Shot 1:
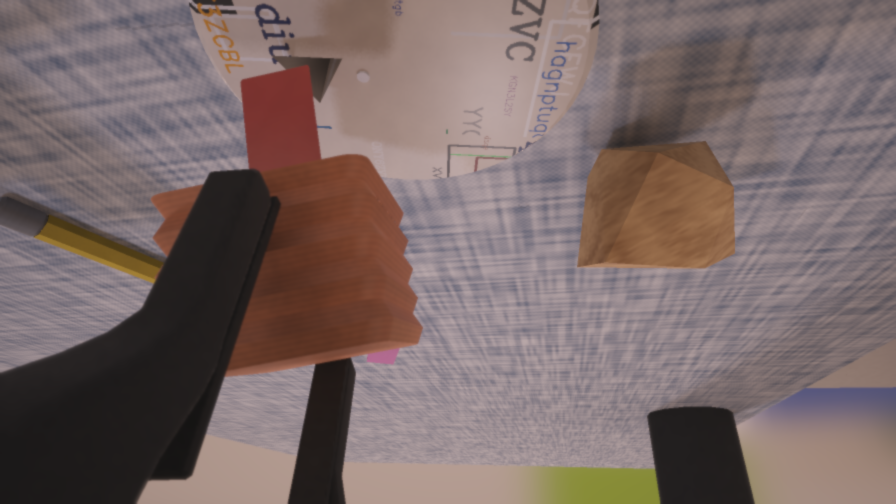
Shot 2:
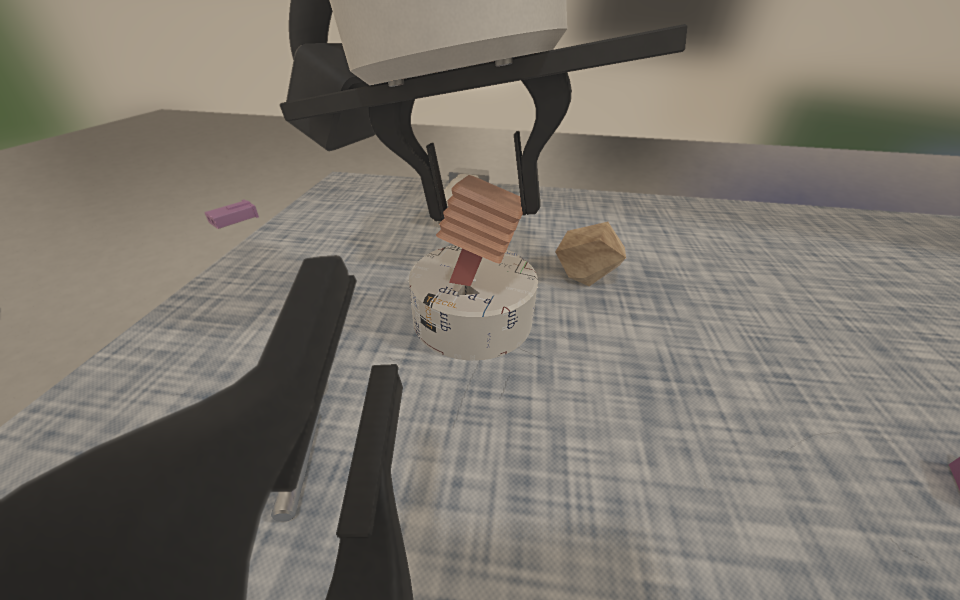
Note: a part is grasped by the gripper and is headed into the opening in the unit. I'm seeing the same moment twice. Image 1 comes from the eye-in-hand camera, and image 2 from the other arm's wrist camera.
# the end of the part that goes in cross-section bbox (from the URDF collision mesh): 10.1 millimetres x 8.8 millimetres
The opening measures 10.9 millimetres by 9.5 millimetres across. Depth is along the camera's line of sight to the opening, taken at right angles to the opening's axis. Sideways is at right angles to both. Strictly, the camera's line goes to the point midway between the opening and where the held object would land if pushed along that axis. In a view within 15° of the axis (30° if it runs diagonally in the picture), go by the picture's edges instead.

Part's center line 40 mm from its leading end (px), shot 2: (492, 193)
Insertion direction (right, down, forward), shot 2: [-0.03, 0.80, 0.61]
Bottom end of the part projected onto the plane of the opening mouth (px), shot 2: (458, 291)
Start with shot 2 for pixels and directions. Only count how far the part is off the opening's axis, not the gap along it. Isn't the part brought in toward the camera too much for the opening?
Yes
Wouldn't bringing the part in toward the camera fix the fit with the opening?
No
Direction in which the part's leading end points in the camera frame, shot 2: [-0.35, 0.81, 0.47]
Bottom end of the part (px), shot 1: (282, 82)
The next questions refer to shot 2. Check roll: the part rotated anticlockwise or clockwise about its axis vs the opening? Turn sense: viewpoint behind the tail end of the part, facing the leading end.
Anticlockwise
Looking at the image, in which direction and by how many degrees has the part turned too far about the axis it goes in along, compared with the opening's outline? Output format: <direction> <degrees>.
counterclockwise 7.5
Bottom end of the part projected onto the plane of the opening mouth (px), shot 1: (290, 56)
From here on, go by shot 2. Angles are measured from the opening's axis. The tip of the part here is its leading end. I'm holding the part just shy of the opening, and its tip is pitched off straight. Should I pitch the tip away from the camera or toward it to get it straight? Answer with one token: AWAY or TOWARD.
AWAY
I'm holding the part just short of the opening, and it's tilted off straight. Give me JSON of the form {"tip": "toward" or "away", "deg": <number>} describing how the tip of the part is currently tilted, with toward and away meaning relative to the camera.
{"tip": "toward", "deg": 6.2}
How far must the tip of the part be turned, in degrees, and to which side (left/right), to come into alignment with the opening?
19.5 degrees, right
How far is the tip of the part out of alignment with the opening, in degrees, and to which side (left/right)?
19.5 degrees, left
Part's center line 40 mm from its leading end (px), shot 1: (315, 355)
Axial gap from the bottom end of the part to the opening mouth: 5.8 mm
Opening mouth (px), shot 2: (467, 290)
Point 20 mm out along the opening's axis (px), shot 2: (467, 250)
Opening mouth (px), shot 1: (311, 73)
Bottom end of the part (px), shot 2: (458, 280)
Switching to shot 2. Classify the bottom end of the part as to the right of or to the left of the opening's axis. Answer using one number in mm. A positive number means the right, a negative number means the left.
-3.9
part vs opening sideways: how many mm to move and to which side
3.9 mm, right
